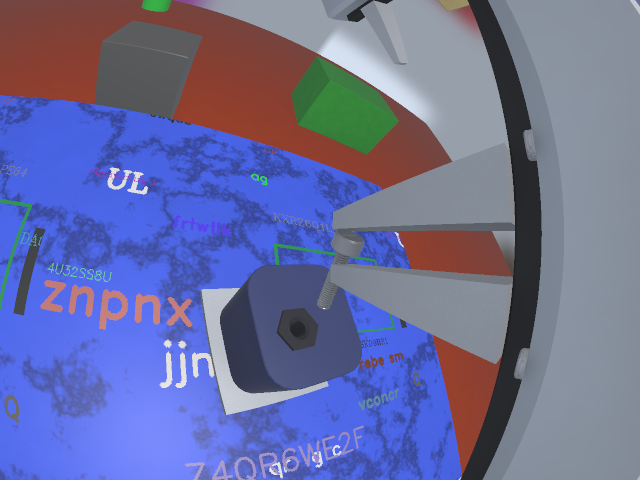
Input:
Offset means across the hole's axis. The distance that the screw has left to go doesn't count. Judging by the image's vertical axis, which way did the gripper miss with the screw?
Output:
Up
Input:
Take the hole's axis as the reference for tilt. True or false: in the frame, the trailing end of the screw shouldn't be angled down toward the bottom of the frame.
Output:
False
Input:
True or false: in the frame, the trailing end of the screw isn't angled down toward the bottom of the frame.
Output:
True
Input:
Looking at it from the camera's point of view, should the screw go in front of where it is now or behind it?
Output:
front
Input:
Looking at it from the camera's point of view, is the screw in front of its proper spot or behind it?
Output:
behind
